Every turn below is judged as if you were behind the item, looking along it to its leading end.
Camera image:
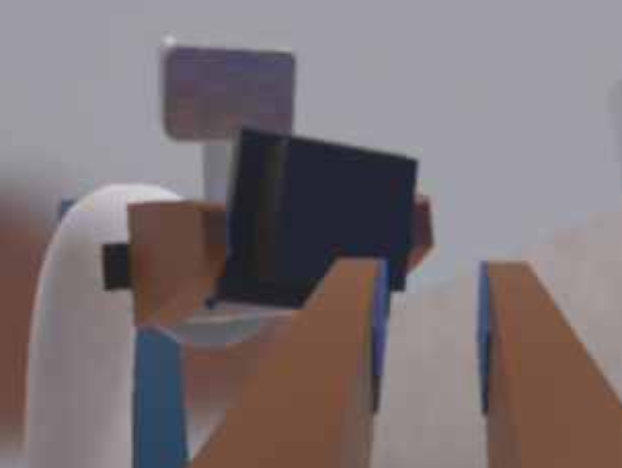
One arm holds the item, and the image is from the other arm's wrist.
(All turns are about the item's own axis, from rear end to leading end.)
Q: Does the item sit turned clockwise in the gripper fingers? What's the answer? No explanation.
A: no

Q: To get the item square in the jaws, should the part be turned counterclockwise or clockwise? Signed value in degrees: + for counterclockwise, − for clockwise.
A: -10.6
